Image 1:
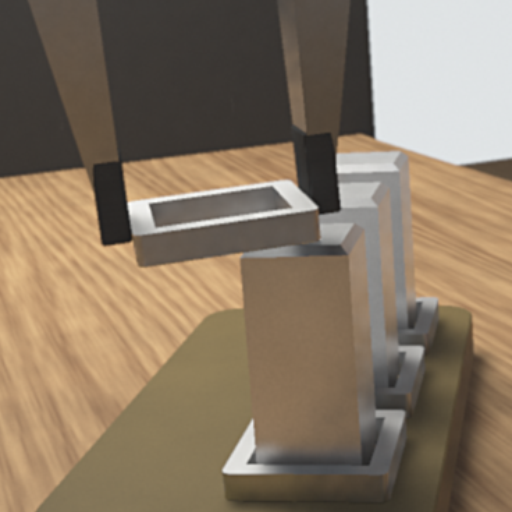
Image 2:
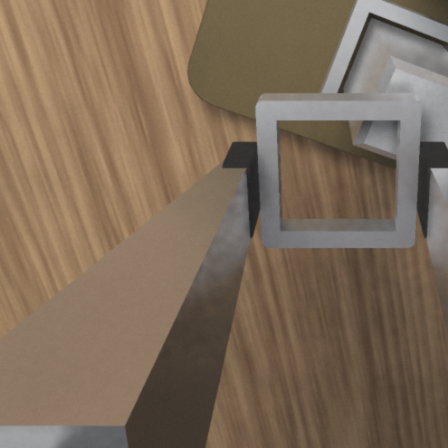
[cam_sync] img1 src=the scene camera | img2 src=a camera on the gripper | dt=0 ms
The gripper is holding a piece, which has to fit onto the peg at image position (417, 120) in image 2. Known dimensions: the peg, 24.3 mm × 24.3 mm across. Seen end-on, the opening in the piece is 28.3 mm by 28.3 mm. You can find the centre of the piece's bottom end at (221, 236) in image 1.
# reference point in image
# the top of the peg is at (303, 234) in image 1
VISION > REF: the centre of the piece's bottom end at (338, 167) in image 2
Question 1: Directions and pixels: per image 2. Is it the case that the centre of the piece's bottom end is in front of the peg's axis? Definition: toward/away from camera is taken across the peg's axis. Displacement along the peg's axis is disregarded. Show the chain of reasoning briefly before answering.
Image 2: leading end at (338, 167), peg at (417, 120)
Image 1: leading end at (221, 236), peg at (303, 234)
Let g be the gap along the axis, d the offset away from image 2's camera, and s the offset to the right in image 2
s ≈ -21.6 mm
In image 2 it looks 2.0 mm out along the axis: 0.35 g + 0.92 d + 0.18 s = 2.0
In image 1 it looks 0.9 mm out along the axis: 0.97 g - 0.21 d + 0.1 s = 0.9
Solving: g = 4.2 mm, d = 4.8 mm
Answer: No
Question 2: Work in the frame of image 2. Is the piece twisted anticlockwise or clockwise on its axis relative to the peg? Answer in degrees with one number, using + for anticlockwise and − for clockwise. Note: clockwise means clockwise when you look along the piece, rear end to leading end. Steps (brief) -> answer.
Across its leading end, its midline runs from (261, 167) to (415, 167)
Matched to the peg, that would run from (265, 141) to (408, 192)
So it's rolled about 21° anticlockwise
Answer: 21
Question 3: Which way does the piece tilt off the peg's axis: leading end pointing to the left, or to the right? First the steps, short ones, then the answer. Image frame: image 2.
Leading end at (338, 167)
10 mm back along its center line: (338, 183)
If it were straight, that would be at (340, 183)
The difference has a component of 1.5 px to the left
At about 4.32 px/mm, that's 1.5 / 4.32 = 0.3 mm
Its rear end leans asin(0.3 / 10) = 2° that way, so its leading end points to the right
Answer: Right
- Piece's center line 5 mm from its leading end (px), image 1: (218, 213)
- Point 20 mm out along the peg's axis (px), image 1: (297, 147)
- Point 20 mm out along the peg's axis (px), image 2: (431, 149)
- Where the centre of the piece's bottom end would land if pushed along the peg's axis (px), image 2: (337, 160)
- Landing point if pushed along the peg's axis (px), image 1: (223, 254)
